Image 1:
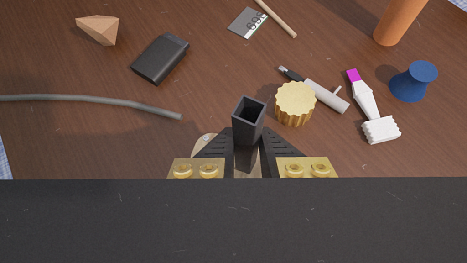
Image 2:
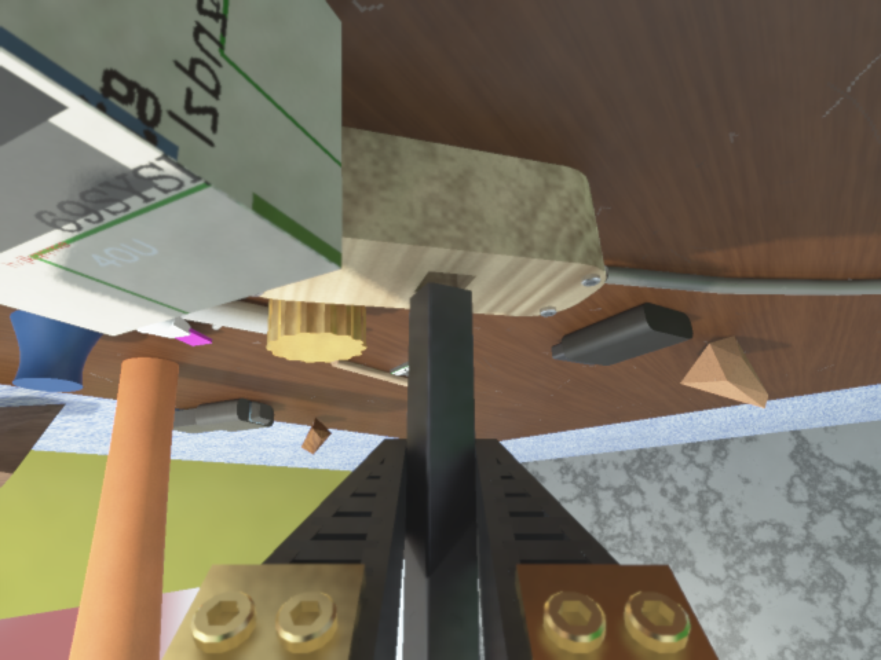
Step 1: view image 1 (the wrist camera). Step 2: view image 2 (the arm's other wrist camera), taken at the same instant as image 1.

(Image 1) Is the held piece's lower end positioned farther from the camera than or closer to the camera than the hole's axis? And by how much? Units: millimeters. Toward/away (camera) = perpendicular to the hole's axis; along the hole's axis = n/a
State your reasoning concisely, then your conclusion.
Image 1: leading end at [245, 164], hole at [244, 163]
Image 2: leading end at [440, 295], hole at [444, 284]
Let g be the gap along the axis, d the offset away from image 1's camera, and s the offset to the right in image 1
s ≈ 0.9 mm
In image 1 it looks -0.4 mm out along the axis: 0.27 g + 0.96 d - 0.01 s = -0.4
In image 2 it looks 2.2 mm out along the axis: 0.91 g + 0.41 d + 0.05 s = 2.2
Solving: g = 2.9 mm, d = -1.2 mm
=> 1.2 mm closer
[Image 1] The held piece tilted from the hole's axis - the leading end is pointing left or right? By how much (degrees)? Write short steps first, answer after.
Leading end at [245, 164]
50 mm back along its center line: [247, 133]
If it were straight, that would be at [240, 134]
The difference has a component of 7.5 px right
At about 2.28 px/mm, that's 7.5 / 2.28 = 3.3 mm
Its tail end leans asin(3.3 / 50) = 4° that way, so its leading end points left
=> 4 deg left
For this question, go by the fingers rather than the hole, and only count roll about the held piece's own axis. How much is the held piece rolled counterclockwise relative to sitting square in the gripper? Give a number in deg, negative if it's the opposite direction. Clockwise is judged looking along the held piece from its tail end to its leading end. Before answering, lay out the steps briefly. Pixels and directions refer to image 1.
Across its leading end, its midline runs from [238, 160] to [253, 167]
Square in the fingers, that would run from [237, 164] to [253, 164]
So it's rolled about 27° clockwise
=> -27
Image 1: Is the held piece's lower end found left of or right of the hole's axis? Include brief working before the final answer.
Leading end at [245, 164], hole at [244, 163]
Gap along the axis ≈ 2.9 mm
Pushed straight in, it lands at [245, 165]
Its miss has a component of 1.4 px right
Scale that way ≈ 1.58 px/mm
Offset = 1.4 / 1.58 = 0.9 mm
=> right
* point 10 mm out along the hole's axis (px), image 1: [243, 159]
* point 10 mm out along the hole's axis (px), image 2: [447, 329]
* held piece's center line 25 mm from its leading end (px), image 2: [440, 416]
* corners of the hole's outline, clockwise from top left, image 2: [428, 271], [476, 275], [458, 295], [413, 292]
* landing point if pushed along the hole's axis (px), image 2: [439, 282]
